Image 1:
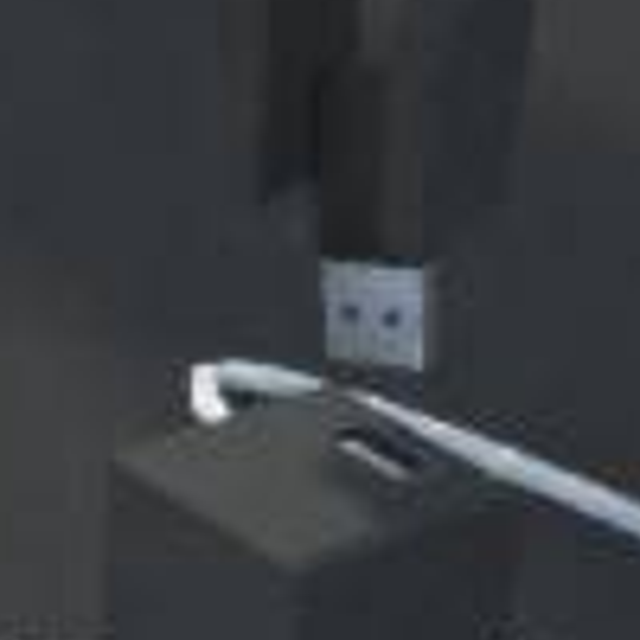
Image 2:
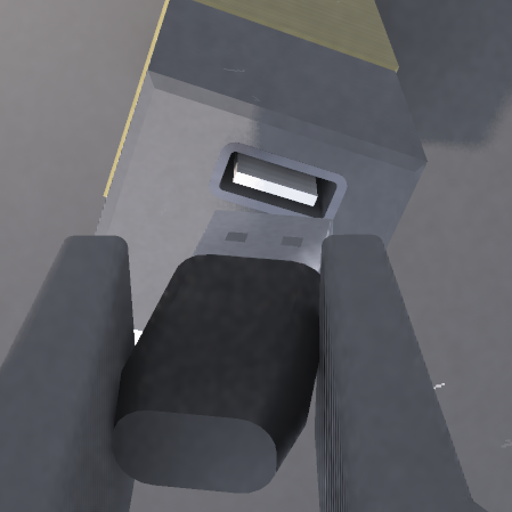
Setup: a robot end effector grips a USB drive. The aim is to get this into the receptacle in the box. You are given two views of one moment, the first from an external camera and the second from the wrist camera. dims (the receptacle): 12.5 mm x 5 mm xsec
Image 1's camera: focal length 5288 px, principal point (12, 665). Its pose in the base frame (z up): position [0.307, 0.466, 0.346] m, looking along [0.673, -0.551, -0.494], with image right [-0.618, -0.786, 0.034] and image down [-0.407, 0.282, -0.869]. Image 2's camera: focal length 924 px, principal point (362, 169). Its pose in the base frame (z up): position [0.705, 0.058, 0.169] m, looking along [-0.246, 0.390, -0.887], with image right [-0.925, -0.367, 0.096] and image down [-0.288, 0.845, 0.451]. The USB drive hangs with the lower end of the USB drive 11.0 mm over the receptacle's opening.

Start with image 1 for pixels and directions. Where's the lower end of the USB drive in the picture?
(384, 359)
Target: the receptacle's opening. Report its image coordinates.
(380, 450)
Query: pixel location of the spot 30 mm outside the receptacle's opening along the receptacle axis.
(399, 204)
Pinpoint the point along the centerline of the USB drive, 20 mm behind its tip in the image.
(374, 184)
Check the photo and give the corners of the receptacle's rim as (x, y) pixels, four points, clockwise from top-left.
(326, 434), (360, 423), (434, 465), (400, 477)
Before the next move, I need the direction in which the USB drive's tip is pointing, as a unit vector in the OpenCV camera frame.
[0.08, 0.93, 0.36]
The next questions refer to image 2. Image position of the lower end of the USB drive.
(273, 233)
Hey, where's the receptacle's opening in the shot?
(278, 185)
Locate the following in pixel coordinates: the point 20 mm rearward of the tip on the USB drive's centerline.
(233, 344)
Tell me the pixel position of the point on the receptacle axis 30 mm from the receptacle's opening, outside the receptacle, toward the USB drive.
(284, 354)
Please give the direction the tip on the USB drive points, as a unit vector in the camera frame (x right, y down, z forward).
[0.08, -0.39, 0.92]
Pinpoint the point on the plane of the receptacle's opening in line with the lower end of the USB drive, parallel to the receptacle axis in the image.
(272, 182)
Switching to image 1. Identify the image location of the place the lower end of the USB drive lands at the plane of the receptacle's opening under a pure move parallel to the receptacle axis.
(377, 447)
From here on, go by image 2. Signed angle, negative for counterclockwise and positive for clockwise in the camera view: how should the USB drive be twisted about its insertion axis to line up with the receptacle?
19.0°
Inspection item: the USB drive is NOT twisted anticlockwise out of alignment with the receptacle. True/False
False
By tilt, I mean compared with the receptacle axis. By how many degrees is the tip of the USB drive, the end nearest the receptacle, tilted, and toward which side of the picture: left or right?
9.9° to the right
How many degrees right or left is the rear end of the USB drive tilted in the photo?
9.9° left.
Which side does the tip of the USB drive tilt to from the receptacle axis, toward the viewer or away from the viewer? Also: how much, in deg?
3.8° away
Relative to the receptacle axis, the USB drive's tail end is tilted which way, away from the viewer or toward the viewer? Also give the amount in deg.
3.8° toward
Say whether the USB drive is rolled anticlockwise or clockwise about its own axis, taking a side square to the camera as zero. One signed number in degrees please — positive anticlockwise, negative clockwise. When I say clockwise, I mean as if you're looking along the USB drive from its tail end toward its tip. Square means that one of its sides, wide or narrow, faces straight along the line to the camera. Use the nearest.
16.9
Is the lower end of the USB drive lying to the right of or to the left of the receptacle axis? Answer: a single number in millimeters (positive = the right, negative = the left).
-0.6
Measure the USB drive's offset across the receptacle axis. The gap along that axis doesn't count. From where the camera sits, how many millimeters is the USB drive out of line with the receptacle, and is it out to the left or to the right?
0.6 mm, to the left
